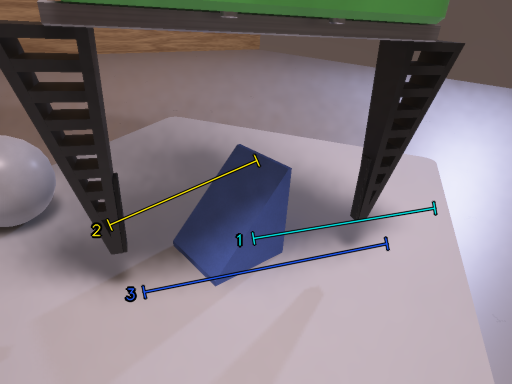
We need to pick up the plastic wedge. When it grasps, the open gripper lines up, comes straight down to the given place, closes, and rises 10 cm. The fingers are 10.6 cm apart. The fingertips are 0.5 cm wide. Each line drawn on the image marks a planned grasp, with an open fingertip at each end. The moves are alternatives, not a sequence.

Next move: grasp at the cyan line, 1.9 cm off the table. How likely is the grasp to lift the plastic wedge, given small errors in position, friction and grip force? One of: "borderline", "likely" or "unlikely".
unlikely

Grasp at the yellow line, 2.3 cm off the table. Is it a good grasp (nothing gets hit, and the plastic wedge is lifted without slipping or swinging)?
No
